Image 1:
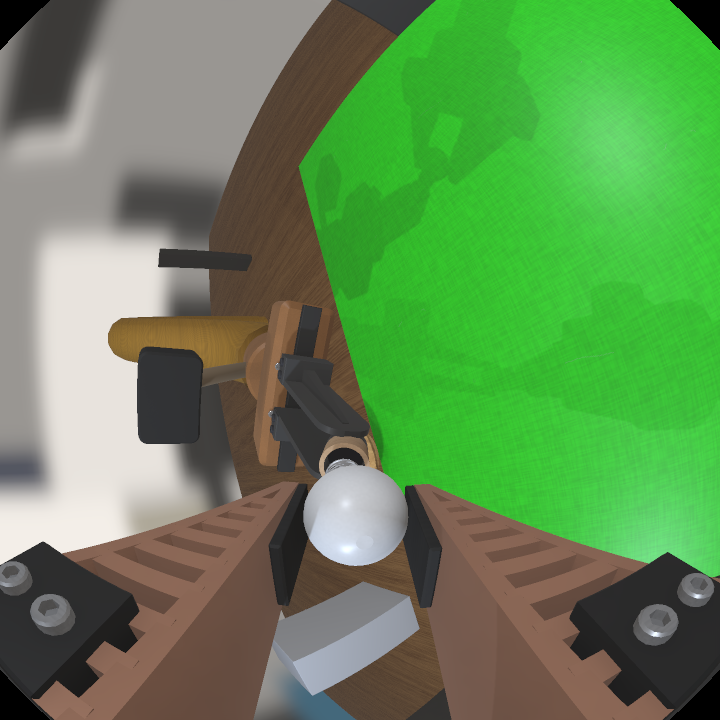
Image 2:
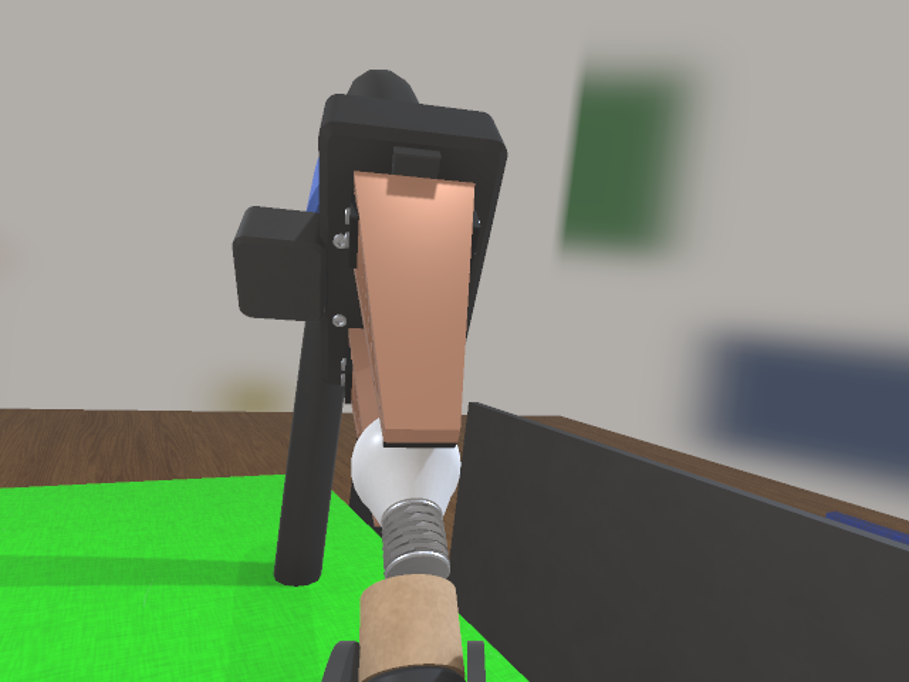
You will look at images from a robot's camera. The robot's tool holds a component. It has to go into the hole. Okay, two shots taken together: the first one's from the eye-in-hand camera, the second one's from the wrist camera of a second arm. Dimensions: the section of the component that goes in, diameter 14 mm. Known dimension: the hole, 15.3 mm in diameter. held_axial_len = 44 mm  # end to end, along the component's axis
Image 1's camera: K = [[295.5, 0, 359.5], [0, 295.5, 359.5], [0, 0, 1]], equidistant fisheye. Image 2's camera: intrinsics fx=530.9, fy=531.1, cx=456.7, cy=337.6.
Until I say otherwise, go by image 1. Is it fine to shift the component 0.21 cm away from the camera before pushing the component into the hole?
Not yet. That move goes the wrong way. Tilt the component's rear end 9° left and 2° away from the camera, pivoting on its leading end. Shift the component 0.21 cm towards the camera. Then guide it straight in.
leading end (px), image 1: (343, 476)
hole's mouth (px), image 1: (344, 466)
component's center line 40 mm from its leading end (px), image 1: (361, 533)
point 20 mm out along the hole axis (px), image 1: (341, 488)
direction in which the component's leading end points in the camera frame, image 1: [-0.16, 0.03, 0.99]
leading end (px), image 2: (418, 575)
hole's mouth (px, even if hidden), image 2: (408, 596)
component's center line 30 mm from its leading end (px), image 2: (406, 466)
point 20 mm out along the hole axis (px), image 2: (404, 505)
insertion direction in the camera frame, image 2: [0.11, 0.66, -0.74]
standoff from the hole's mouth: 0.40 cm
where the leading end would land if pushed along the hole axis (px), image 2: (419, 595)
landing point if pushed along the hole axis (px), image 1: (344, 472)
